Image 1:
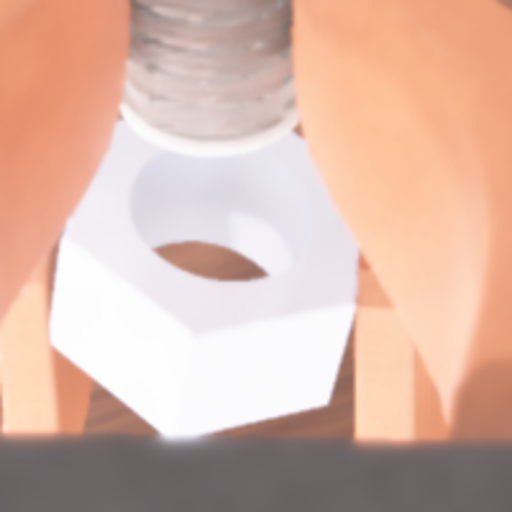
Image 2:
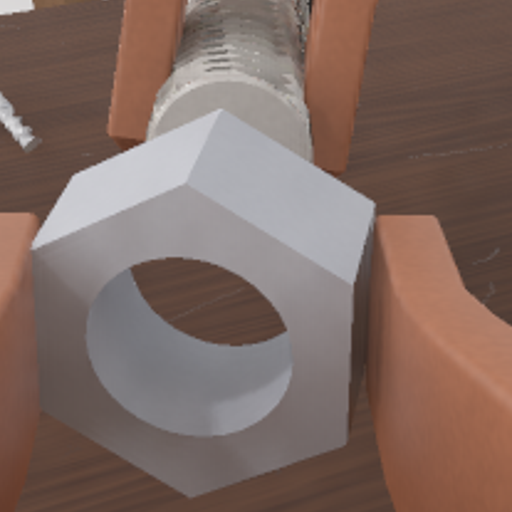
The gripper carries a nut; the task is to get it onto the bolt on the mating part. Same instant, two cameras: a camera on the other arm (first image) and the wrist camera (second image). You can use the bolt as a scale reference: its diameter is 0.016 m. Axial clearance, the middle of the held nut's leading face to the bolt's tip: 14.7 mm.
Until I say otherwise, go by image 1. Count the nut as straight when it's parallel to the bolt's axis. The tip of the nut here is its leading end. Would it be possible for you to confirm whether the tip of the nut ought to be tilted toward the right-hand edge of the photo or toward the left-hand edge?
It ought to be tilted toward the left-hand edge.
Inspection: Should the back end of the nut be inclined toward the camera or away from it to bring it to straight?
The back end should be inclined 8° toward the camera.
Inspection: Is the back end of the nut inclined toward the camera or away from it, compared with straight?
The back end is inclined 8° away from the camera.
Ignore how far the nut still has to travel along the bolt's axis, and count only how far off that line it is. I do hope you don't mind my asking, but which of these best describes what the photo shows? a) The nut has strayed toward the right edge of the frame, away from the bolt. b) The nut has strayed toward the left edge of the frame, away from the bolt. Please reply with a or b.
a
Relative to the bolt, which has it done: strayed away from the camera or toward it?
away
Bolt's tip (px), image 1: [213, 101]
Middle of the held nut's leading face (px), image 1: [221, 208]
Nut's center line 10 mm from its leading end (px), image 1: [206, 283]
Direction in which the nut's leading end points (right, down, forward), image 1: [0.14, -0.80, -0.58]
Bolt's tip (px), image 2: [228, 155]
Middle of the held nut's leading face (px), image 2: [222, 263]
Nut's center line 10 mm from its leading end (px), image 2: [197, 325]
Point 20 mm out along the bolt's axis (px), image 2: [220, 241]
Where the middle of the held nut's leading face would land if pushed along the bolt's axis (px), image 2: [228, 199]
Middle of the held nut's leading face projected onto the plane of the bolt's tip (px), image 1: [221, 71]
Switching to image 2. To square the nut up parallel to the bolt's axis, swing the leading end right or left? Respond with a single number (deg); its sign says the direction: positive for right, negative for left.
-9
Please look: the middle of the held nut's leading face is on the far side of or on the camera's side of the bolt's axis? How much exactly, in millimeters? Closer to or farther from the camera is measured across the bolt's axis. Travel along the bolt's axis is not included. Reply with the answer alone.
4.3 mm to the far side
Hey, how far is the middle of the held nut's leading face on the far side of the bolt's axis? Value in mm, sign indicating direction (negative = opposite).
4.3
